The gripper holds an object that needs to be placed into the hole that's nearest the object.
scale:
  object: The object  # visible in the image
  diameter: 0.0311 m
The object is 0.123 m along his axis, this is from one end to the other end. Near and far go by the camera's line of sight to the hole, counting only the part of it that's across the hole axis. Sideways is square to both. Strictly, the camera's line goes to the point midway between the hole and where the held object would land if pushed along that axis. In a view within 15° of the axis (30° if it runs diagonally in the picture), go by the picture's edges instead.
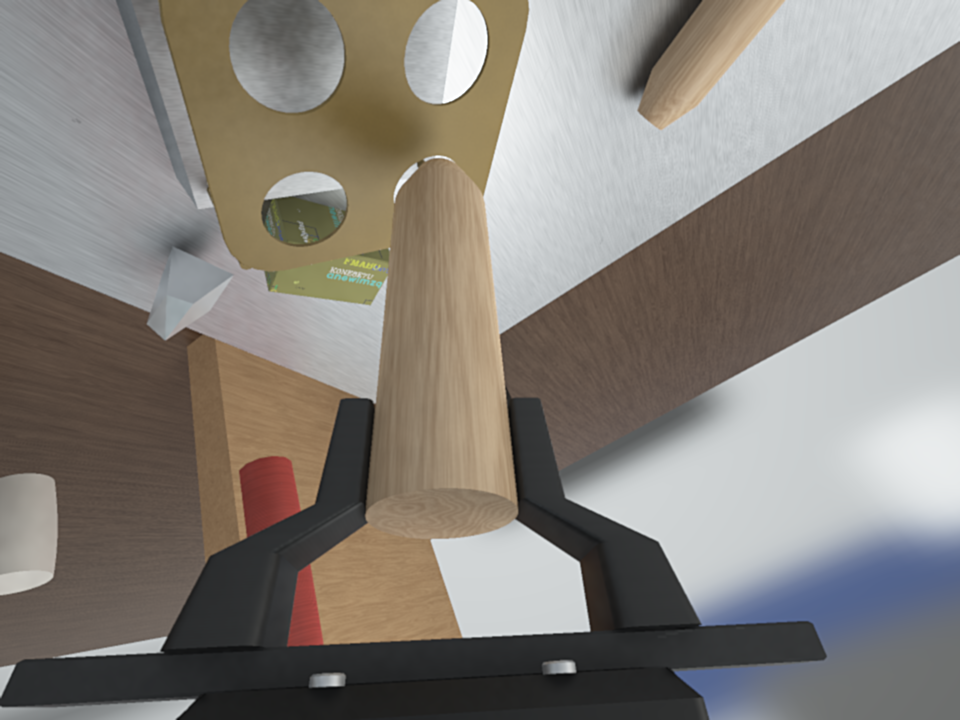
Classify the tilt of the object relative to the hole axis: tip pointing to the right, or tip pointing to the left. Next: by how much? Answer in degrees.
Right, 21°
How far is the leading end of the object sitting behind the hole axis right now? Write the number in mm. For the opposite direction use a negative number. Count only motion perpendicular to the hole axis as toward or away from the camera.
-15.7
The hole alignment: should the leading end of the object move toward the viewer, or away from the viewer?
Away
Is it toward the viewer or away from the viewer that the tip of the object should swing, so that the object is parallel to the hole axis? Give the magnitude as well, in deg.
Toward, 20°
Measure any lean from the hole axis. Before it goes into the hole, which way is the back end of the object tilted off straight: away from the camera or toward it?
The back end is tilted 20° toward the camera.
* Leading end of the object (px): (439, 180)
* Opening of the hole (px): (428, 192)
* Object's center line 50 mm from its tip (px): (440, 274)
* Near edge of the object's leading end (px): (427, 160)
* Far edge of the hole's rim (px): (445, 212)
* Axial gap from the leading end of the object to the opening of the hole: 15.1 mm
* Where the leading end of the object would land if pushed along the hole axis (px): (420, 157)
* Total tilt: 29°
